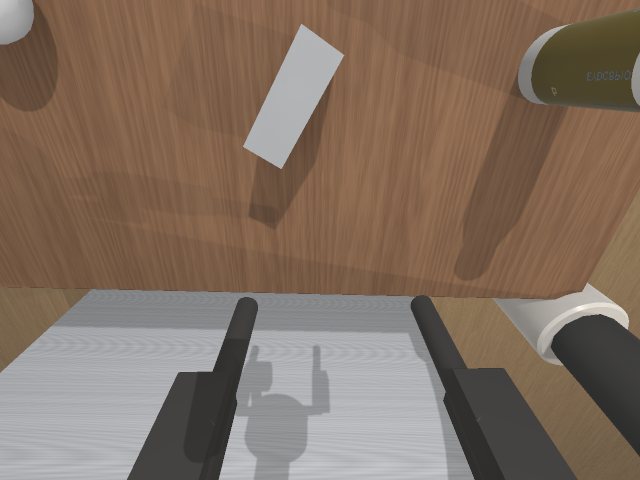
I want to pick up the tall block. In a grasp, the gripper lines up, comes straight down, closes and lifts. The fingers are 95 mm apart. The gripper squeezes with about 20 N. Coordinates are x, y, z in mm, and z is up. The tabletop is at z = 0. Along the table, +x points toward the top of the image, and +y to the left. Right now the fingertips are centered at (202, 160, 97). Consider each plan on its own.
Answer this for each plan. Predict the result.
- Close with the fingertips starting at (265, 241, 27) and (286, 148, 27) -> It slips out as the fingers close.
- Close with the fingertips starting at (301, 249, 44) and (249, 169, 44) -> The fingers miss it, and close on air.
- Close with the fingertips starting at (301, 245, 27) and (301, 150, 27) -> It's held firmly, and lifts cleanly.
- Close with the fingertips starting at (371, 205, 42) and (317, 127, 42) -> It's held firmly, and lifts cleanly.
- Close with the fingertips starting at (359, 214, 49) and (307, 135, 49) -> It's held firmly, and lifts cleanly.
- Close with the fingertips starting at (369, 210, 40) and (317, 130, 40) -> It's held firmly, and lifts cleanly.
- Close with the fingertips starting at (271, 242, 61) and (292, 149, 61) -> It slips out as the fingers close.
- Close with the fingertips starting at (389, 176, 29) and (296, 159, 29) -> It slips out as the fingers close.
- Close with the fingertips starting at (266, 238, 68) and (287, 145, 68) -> The fingers miss it, and close on air.
